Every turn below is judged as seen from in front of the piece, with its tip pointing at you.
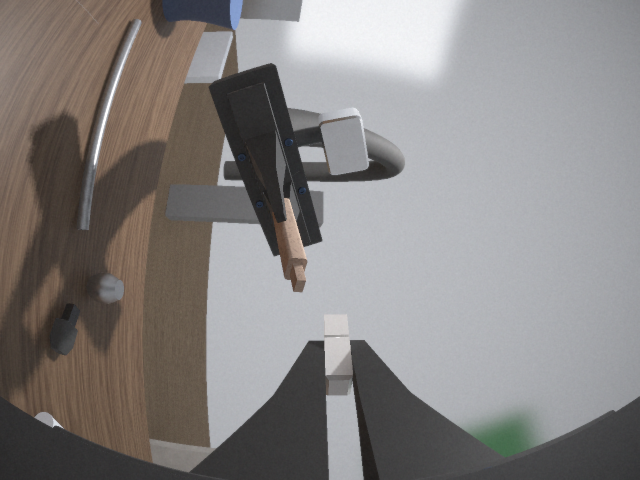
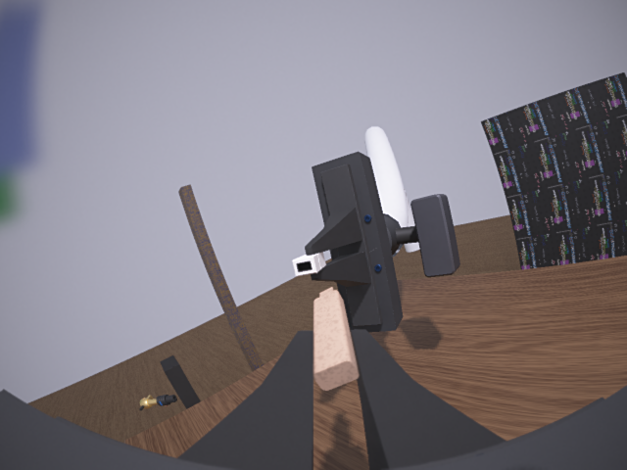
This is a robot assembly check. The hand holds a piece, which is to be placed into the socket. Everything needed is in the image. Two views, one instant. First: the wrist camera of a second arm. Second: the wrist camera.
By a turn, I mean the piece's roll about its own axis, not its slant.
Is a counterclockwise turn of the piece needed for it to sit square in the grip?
yes
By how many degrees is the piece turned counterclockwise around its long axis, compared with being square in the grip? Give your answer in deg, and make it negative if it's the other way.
-27.6
